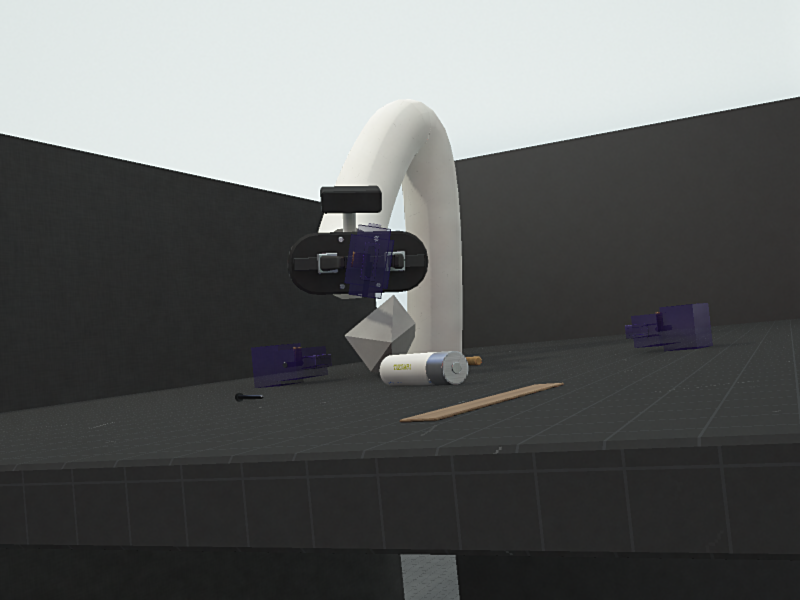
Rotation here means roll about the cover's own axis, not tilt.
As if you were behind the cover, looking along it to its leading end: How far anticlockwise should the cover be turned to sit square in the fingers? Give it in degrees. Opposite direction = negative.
-10
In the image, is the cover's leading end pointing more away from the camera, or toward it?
Toward
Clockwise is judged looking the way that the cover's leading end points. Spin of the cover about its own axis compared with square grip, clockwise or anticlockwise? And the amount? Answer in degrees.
10° anticlockwise
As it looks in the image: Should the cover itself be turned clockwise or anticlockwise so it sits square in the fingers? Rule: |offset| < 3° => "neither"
Anticlockwise
